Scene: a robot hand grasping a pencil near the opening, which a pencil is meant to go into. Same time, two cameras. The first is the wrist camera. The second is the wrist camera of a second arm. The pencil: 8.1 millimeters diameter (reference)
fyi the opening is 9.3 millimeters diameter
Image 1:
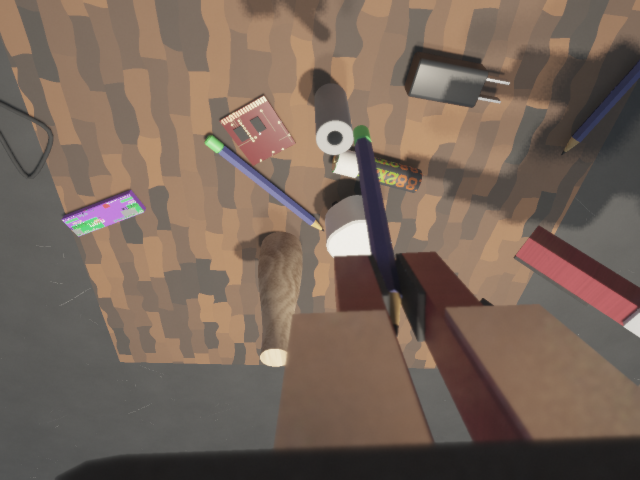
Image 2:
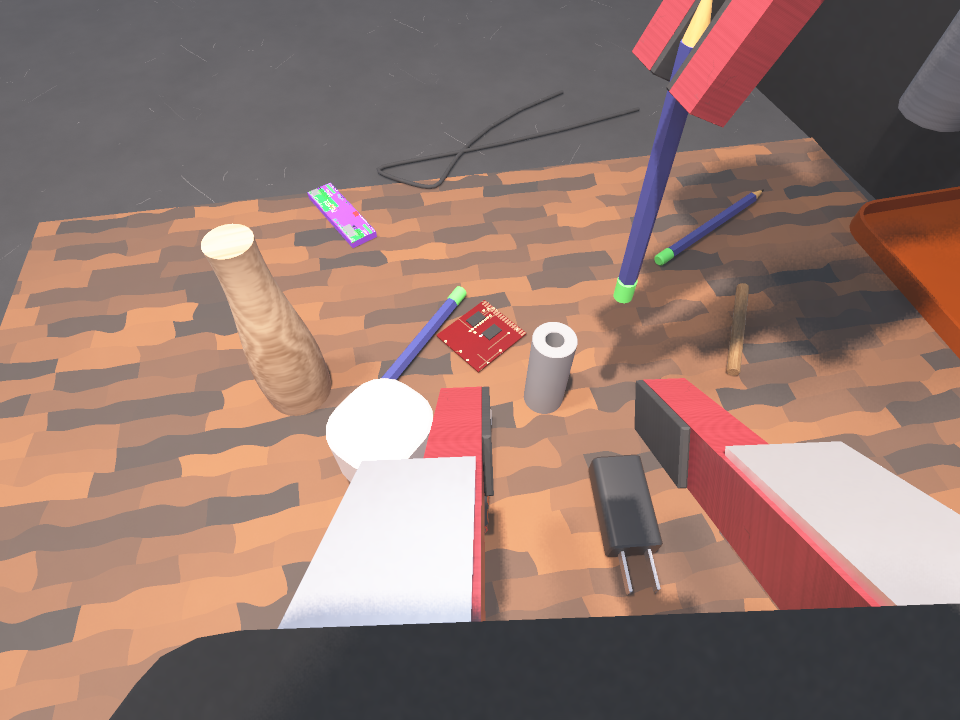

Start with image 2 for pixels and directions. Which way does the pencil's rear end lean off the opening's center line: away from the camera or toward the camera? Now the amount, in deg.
Toward, 1 degree
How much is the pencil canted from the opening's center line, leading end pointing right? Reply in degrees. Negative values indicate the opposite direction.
2
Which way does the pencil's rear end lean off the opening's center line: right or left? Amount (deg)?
Left, 2 degrees
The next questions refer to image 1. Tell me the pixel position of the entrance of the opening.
[334, 138]
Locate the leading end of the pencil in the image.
[360, 131]
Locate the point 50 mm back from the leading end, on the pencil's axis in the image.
[371, 192]
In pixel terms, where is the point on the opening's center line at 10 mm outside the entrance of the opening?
[335, 146]
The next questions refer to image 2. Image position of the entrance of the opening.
[555, 339]
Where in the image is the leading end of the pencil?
[622, 297]
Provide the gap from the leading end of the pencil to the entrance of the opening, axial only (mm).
35.7 mm
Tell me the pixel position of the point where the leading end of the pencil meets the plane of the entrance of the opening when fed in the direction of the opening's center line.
[605, 346]
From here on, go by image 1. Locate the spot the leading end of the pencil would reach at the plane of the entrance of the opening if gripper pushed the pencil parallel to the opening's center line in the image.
[354, 101]
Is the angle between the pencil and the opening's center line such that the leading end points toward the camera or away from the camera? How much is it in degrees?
Toward, 2 degrees
